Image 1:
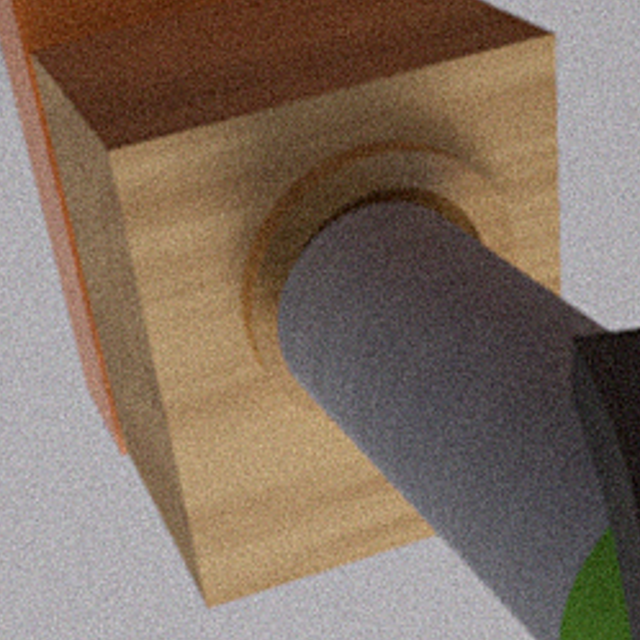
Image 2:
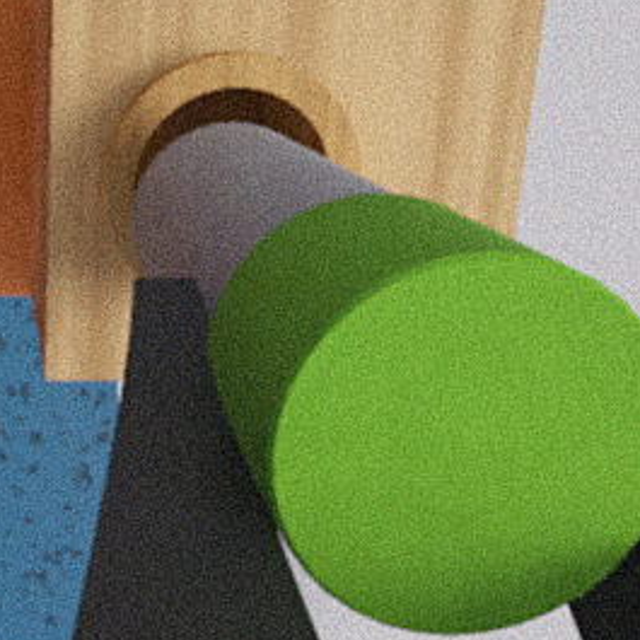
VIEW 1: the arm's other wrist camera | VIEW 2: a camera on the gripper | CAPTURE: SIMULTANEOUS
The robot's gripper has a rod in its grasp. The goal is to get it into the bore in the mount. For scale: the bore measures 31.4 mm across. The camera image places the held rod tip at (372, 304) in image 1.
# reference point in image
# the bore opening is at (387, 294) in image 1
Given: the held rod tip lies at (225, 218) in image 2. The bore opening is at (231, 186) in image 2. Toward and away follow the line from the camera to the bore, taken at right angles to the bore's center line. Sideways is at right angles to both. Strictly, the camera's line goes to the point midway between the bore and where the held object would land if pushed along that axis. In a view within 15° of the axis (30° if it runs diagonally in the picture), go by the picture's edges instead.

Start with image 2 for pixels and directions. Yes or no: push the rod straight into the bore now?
No. Swing the rod's tail end 2.4 deg down in the image, pivoting on its tip. Move the rod 1.7 mm right and 4.2 mm up in the image. Then slide it straight in.
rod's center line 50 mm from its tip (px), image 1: (558, 464)
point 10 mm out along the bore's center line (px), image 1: (415, 321)
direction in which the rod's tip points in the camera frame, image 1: [-0.34, -0.51, 0.79]
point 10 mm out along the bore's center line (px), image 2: (244, 198)
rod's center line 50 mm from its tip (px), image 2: (301, 290)
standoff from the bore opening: 4.9 mm
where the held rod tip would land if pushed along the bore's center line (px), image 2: (219, 211)
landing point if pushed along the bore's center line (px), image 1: (359, 291)
